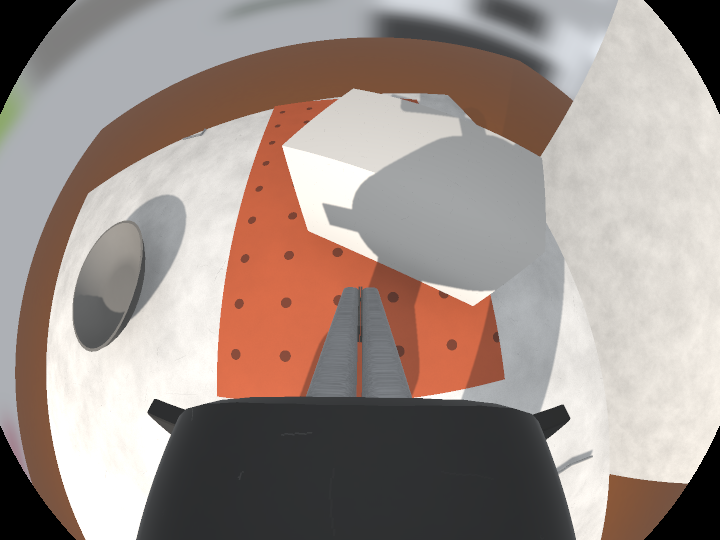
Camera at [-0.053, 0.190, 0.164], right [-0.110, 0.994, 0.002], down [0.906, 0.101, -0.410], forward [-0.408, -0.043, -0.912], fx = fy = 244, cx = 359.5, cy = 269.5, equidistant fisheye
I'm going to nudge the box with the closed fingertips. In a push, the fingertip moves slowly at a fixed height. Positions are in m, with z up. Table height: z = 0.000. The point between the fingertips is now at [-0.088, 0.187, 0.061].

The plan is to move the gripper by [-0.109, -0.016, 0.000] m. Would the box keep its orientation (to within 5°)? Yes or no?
No

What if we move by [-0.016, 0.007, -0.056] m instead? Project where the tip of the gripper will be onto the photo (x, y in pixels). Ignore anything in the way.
[372, 298]

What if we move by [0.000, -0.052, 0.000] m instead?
[255, 281]

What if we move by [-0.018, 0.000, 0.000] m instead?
[364, 258]

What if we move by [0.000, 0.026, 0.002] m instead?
[419, 298]

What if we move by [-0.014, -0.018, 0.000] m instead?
[325, 262]

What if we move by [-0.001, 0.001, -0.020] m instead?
[361, 304]

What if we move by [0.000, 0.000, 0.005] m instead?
[360, 290]

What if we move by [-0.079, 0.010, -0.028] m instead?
[386, 200]
